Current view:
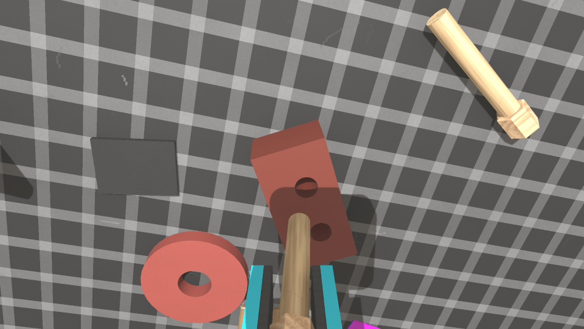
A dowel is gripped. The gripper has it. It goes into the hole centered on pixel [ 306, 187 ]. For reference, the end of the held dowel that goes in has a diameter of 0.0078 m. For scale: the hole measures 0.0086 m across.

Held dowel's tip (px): [299, 222]
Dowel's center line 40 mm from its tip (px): [294, 305]
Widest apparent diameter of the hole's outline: 23 px
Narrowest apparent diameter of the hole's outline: 20 px
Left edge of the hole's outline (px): [294, 189]
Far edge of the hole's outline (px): [307, 197]
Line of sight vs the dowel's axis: 33°
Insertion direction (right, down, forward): [-0.05, -0.41, 0.91]

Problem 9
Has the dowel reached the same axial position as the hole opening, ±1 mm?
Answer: No
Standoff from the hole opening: 7.7 mm
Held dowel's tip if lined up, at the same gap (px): [308, 198]
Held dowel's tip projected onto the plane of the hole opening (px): [297, 211]

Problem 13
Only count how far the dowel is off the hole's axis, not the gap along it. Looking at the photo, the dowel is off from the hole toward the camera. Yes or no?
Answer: No

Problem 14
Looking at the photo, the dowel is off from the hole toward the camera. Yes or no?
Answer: No

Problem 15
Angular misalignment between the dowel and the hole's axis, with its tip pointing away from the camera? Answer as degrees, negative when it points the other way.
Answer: +1

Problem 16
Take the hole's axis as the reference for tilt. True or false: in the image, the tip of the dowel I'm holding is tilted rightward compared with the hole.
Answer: True
